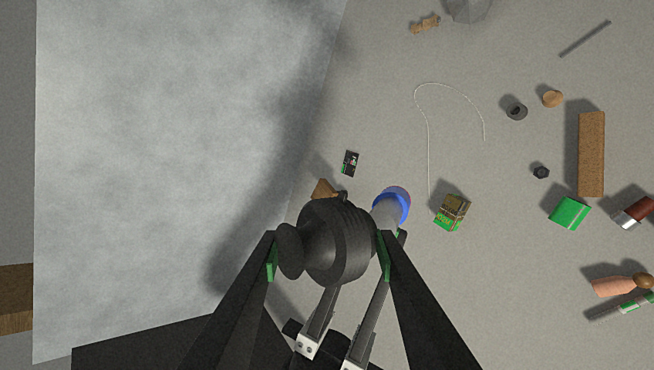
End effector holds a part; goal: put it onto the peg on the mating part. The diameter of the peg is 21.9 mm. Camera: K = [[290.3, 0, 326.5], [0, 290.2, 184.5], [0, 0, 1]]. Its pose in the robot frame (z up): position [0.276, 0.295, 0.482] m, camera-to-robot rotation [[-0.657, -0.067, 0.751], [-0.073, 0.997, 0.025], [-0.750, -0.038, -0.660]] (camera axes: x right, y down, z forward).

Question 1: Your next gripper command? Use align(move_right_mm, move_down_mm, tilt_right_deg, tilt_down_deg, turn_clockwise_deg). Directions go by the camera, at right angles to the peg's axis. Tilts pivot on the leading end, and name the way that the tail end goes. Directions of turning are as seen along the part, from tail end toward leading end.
align(7.1, 3.1, 32, 1, 0)
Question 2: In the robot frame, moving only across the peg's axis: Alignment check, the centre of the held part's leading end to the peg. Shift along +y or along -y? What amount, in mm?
+y, 2.8 mm
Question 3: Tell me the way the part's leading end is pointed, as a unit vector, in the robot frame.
[-0.02, -0.10, -0.99]
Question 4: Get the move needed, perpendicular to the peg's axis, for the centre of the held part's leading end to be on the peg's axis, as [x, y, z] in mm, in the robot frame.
[-6.1, 2.8, -3.9]
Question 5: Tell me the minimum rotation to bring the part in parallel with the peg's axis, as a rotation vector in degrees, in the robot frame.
[-1, -31, 3]
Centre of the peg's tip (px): [378, 228]
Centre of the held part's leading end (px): [358, 234]
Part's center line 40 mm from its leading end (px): [297, 248]
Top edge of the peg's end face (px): [378, 211]
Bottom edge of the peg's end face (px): [378, 245]
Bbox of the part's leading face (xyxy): [340, 207, 379, 261]
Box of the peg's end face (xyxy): [361, 211, 396, 245]
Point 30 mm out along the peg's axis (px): [370, 242]
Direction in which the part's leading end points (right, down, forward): [0.77, -0.06, 0.64]
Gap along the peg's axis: 27.0 mm
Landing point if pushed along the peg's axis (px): [367, 222]
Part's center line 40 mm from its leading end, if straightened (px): [337, 259]
